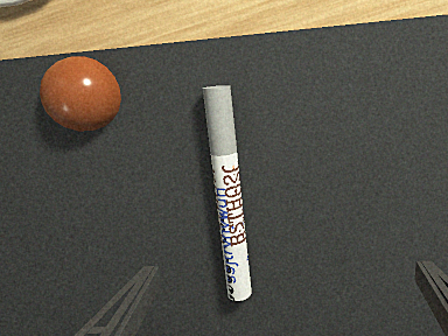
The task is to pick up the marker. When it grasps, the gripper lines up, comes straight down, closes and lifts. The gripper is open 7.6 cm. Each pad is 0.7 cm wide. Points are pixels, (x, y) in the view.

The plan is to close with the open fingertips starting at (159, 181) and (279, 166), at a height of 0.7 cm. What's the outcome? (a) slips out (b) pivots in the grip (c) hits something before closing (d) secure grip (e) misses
d
